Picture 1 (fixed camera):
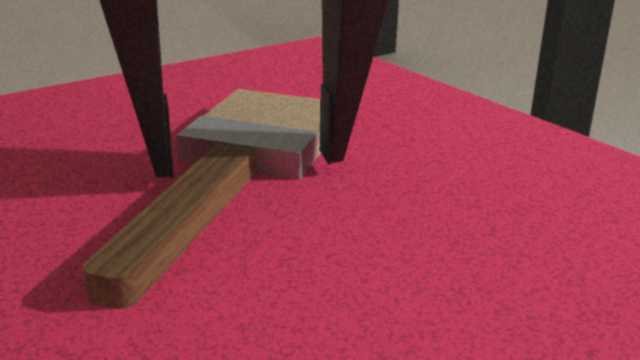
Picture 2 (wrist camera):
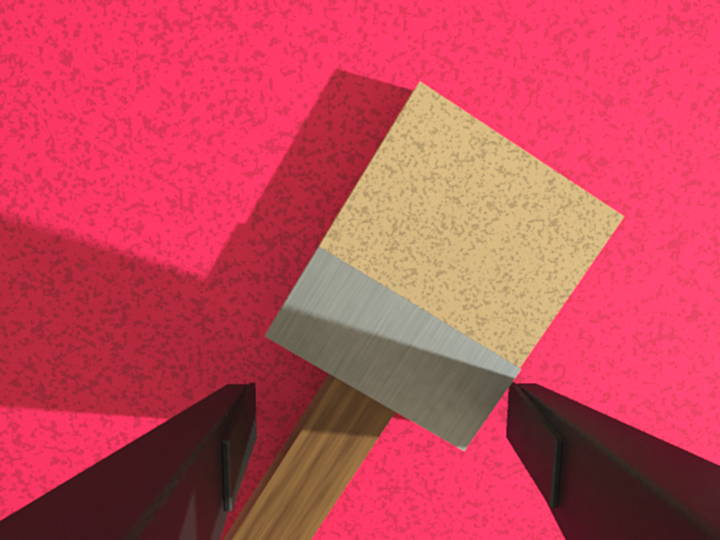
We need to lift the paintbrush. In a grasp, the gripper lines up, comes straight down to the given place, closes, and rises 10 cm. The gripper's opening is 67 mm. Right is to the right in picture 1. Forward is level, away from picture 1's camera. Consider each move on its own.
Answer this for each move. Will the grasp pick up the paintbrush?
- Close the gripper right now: Yes.
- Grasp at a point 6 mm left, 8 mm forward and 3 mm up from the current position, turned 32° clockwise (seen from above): Yes.
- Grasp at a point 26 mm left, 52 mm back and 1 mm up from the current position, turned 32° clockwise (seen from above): Yes.
